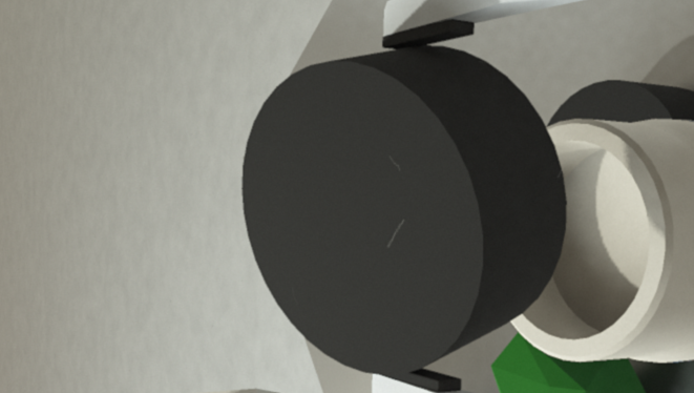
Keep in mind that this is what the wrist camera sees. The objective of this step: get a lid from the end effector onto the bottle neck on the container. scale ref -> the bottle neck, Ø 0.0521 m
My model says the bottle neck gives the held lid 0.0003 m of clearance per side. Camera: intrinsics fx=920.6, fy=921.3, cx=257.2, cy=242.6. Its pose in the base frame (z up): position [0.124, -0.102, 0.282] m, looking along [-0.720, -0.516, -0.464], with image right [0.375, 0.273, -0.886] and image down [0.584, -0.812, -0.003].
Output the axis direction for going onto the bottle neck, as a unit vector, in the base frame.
[0.00, 0.00, -1.00]

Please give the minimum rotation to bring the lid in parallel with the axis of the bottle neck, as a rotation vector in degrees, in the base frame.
[-4, -19, 0]

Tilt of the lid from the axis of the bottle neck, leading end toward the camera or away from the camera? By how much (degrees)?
Away, 13 degrees

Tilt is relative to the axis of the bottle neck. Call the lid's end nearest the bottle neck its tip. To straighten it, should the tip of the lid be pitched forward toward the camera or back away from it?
The tip should be pitched forward toward the camera.

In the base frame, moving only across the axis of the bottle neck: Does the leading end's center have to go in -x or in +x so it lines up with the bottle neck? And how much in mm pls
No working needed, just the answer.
+x, 5 mm

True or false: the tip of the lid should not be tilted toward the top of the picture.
True

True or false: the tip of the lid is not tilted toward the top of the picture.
False

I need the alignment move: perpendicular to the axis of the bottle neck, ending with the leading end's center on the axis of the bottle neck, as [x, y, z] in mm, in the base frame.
[4.9, -7.6, 0.0]
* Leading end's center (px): (434, 193)
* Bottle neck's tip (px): (566, 240)
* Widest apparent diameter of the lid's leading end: 294 px
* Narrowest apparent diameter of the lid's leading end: 230 px
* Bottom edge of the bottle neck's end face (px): (562, 355)
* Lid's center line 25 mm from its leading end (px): (348, 222)
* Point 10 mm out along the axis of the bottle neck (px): (531, 239)
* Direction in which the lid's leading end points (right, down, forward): [0.74, -0.24, 0.63]

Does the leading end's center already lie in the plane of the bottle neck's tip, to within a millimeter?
No
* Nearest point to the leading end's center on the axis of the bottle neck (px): (432, 239)
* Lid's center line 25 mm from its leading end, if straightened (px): (326, 189)
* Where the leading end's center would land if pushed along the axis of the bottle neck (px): (568, 198)
